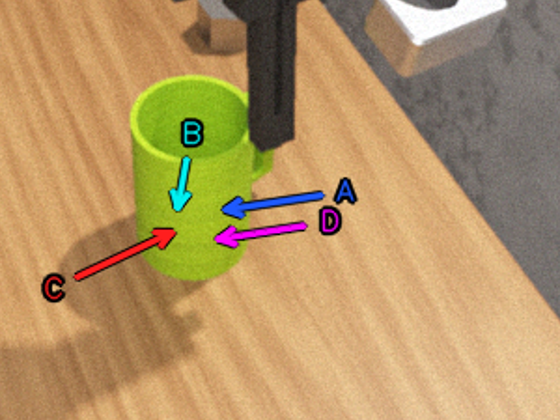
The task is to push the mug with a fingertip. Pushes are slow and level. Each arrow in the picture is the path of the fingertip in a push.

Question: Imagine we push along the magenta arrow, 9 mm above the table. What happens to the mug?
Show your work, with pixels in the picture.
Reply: The push goes from (303, 226) to (219, 239).
In the picture, it goes mostly left.
The center of mass is at (200, 181). Projected to the push's height, it's at (200, 221).
The push's line passes below the center of mass.
Pushing left, below the center of mass, turns it clockwise.
Answer: It slides, and turns clockwise by about 20° (seen from above).
